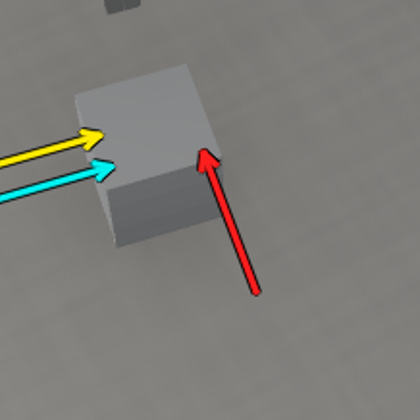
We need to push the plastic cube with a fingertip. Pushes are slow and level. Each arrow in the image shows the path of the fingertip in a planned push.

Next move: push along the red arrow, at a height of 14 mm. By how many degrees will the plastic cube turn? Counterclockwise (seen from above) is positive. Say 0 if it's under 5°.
20
